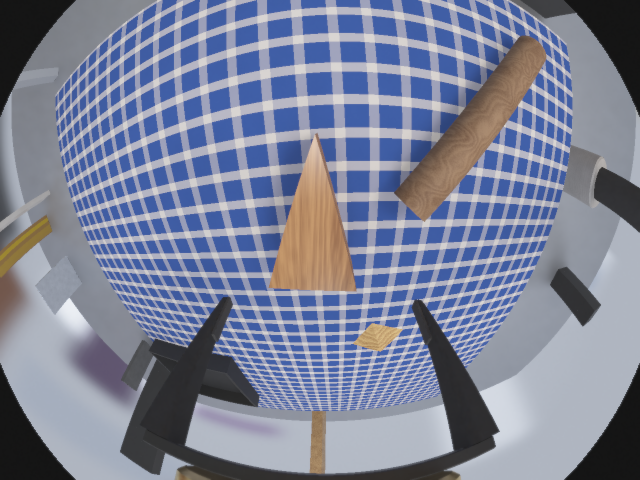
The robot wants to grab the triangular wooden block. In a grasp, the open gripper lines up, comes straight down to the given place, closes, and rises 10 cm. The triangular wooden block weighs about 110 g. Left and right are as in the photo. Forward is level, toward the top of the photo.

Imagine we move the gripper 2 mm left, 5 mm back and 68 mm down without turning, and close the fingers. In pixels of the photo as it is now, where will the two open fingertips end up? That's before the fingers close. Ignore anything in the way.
(258, 246) and (383, 247)

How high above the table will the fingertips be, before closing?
20 mm

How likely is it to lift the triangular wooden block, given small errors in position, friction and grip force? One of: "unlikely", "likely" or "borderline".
likely

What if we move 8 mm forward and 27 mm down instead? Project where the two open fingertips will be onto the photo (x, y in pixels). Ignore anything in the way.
(242, 261) and (403, 264)

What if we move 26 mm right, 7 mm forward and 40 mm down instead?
(284, 254) and (429, 255)

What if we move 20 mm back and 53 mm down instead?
(259, 270) and (386, 272)

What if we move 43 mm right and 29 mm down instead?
(307, 271) and (450, 270)
